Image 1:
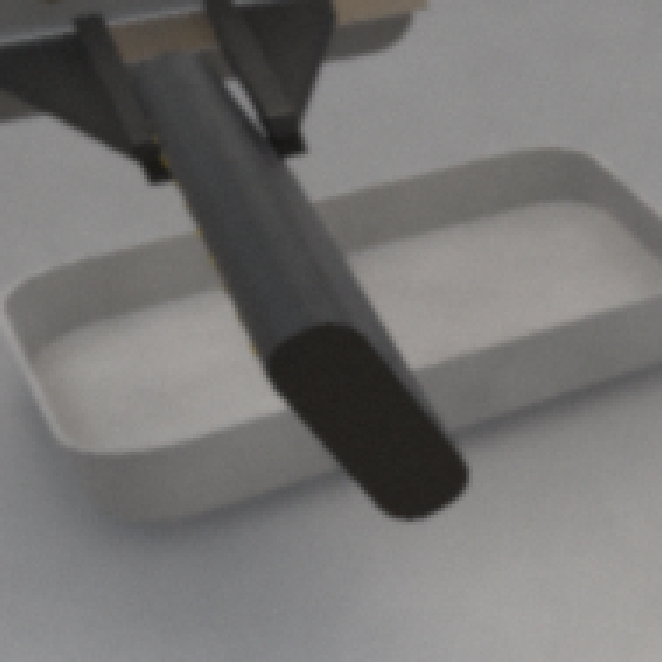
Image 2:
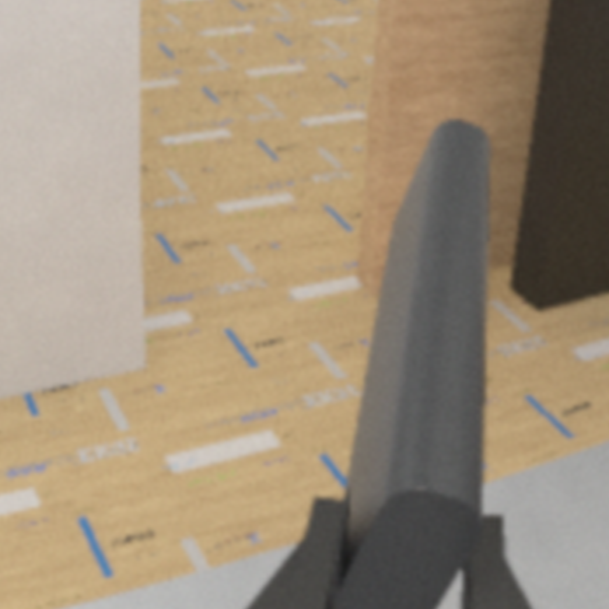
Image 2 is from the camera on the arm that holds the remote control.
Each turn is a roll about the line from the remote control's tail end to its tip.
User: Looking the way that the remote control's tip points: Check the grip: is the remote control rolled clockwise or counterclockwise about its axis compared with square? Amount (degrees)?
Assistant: 17° clockwise

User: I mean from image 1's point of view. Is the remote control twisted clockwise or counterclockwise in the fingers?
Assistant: Counterclockwise
